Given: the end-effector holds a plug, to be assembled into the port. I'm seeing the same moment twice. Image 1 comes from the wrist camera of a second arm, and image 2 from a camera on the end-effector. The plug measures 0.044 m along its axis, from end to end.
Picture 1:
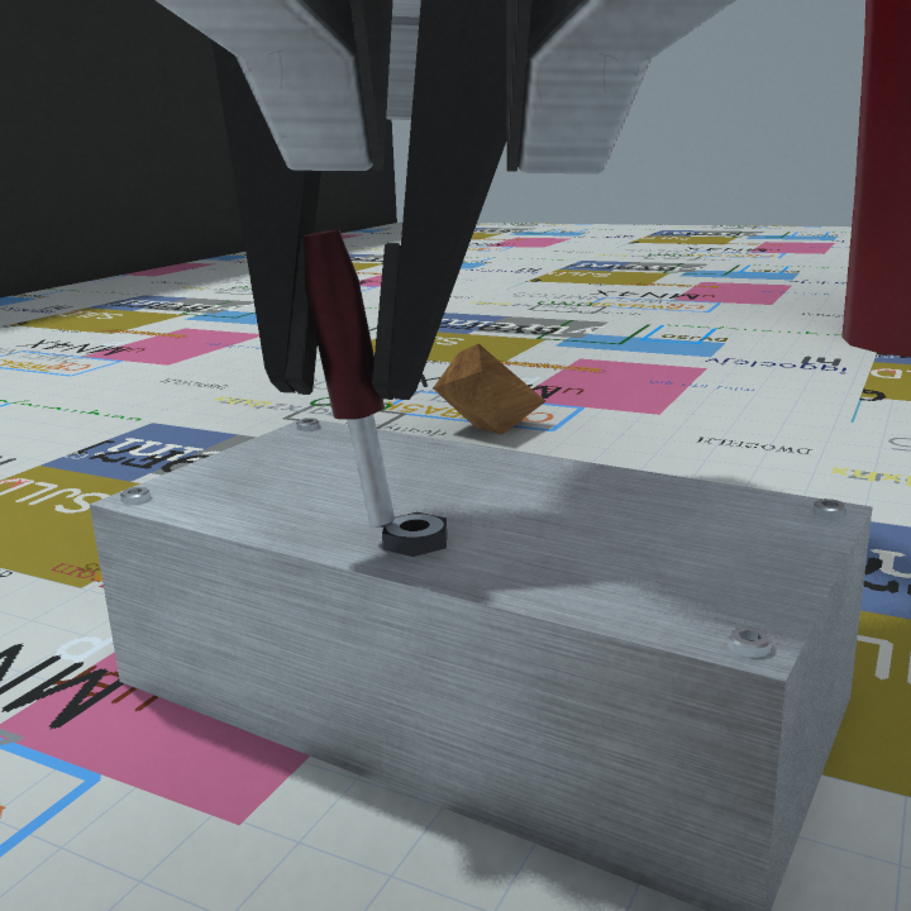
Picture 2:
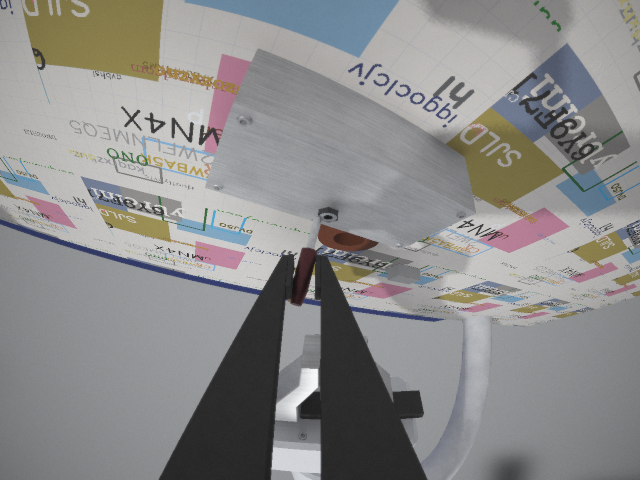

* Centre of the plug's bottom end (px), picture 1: [382, 524]
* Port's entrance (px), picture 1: [414, 525]
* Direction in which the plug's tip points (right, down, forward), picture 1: [0.17, 0.94, 0.31]
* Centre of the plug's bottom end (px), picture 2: [318, 217]
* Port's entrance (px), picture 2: [328, 217]
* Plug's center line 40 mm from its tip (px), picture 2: [297, 296]
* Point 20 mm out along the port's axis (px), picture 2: [324, 255]
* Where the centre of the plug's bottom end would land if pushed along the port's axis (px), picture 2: [318, 216]
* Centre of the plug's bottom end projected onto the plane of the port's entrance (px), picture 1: [382, 526]

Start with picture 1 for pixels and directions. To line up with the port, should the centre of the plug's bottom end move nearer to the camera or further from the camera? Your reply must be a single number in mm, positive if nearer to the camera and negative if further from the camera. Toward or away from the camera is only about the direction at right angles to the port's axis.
1

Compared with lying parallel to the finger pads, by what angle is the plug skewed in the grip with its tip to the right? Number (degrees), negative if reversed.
12

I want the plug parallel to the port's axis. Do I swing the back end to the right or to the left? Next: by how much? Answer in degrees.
Right, 8°
